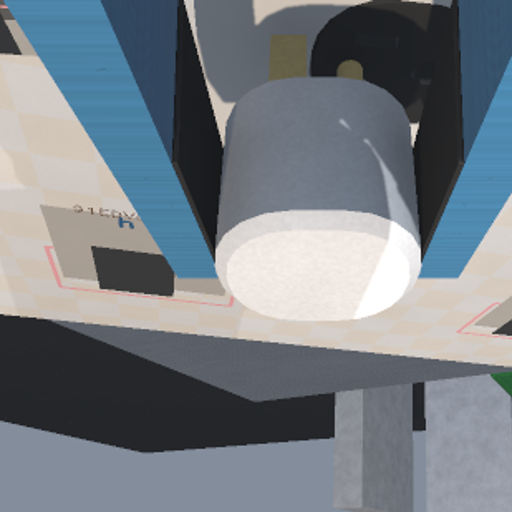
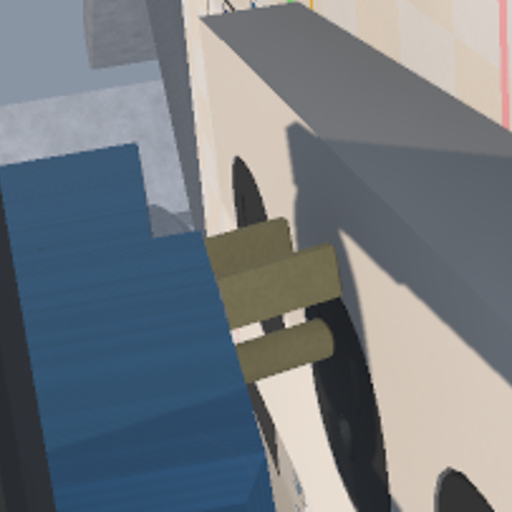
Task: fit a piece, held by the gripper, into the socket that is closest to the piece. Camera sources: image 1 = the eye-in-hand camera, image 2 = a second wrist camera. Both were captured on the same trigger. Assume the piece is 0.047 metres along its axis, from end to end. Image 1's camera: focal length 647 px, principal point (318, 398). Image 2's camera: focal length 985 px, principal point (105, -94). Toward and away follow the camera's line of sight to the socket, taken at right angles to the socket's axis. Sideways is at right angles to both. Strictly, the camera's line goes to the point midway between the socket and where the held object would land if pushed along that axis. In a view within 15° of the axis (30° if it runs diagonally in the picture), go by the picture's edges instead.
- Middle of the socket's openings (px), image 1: (397, 70)
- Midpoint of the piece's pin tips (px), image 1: (318, 69)
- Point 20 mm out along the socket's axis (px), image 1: (397, 164)
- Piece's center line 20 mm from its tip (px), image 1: (318, 150)
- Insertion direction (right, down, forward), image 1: [0.03, -0.97, 0.25]
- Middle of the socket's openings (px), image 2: (342, 397)
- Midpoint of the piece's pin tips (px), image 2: (319, 291)
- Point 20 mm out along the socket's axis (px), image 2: (194, 426)
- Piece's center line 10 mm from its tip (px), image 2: (250, 313)
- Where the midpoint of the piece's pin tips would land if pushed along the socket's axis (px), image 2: (329, 290)
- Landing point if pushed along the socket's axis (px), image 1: (318, 63)

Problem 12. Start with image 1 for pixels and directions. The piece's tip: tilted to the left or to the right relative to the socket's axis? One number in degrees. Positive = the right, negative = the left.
-2

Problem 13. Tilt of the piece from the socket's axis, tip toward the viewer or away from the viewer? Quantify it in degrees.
11 degrees away

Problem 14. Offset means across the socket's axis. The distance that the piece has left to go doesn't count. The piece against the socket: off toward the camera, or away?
toward the camera

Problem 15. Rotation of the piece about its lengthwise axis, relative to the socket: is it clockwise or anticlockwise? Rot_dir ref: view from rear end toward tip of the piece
Anticlockwise

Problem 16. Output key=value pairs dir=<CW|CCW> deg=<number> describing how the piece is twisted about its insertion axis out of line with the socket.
dir=CCW deg=6

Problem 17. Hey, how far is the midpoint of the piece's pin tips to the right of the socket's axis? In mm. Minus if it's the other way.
-14.7

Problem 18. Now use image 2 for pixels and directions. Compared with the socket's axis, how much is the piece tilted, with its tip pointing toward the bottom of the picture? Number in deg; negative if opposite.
-6

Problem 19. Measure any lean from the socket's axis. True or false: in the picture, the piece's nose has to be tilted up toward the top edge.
False

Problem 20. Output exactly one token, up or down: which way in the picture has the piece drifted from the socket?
up

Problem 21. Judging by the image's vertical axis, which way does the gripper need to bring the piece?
Down
